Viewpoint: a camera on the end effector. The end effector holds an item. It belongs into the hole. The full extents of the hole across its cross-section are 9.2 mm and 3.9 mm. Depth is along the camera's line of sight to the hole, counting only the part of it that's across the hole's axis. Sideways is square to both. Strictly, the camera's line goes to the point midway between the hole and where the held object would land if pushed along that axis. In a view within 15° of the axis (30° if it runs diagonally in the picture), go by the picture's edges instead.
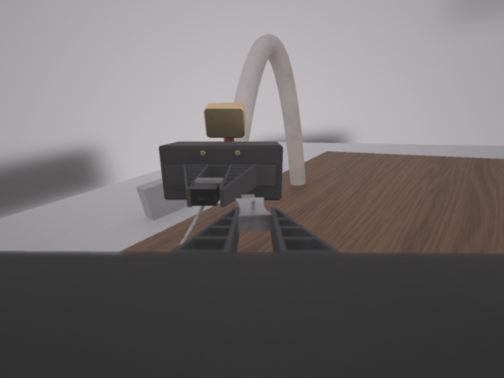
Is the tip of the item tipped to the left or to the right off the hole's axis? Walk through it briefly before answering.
Tip at [247, 196]
30 mm back along its center line: [252, 215]
If it were straight, that would be at [245, 214]
The difference has a component of 7.0 px to the right
At about 1.87 px/mm, that's 7.0 / 1.87 = 3.7 mm
Its tail end leans asin(3.7 / 30) = 7° that way, so its tip points to the left
So: Left

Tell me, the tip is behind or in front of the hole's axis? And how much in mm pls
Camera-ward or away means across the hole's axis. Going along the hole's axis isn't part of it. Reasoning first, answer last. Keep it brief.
Tip at [247, 196], hole at [203, 197]
Gap along the axis ≈ 0.6 mm
Pushed straight in, it lands at [247, 196]
Its miss has a component of 17.2 px toward the viewer
Scale that way ≈ 1.43 px/mm
Offset = 17.2 / 1.43 = 12.0 mm
So: 12.0 mm in front

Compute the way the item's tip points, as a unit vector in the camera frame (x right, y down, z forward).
[-0.11, -0.29, 0.95]

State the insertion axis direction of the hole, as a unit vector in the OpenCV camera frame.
[0.01, -0.28, 0.96]

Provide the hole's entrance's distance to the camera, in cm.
15.5 cm

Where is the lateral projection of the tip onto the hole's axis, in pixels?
[203, 197]
